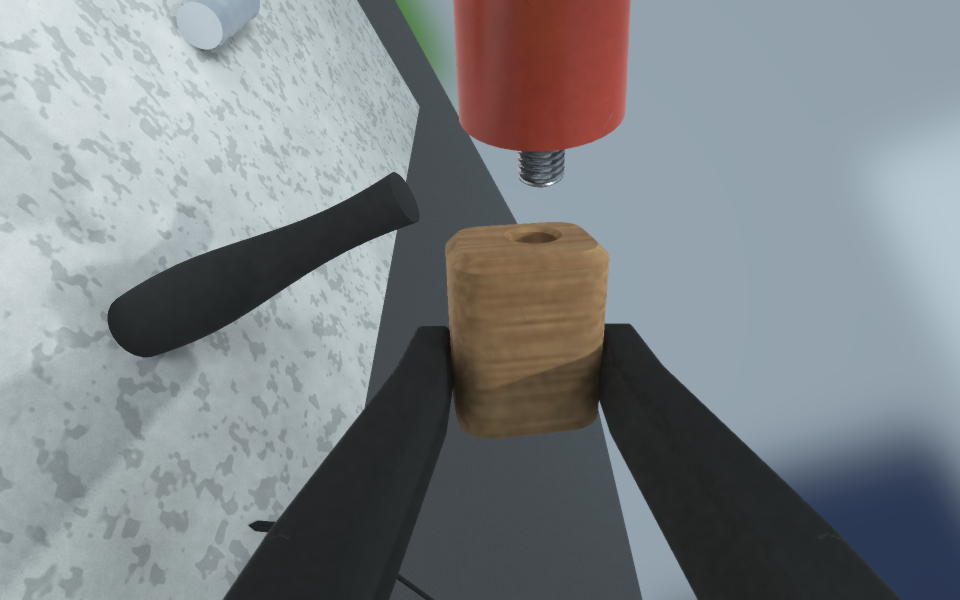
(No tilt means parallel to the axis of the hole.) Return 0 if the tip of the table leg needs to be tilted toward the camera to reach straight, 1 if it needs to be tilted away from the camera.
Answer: 0
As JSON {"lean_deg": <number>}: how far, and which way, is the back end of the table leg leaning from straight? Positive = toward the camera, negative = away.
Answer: {"lean_deg": 21}
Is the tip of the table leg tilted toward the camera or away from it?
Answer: away
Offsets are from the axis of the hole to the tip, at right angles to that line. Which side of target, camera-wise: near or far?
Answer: Far.
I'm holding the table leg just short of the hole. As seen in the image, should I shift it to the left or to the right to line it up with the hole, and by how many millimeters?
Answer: To the left, 1 mm
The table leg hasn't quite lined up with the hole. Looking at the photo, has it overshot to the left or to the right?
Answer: It has overshot to the right.
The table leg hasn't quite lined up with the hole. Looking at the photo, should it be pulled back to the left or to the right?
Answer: It should be pulled back to the left.
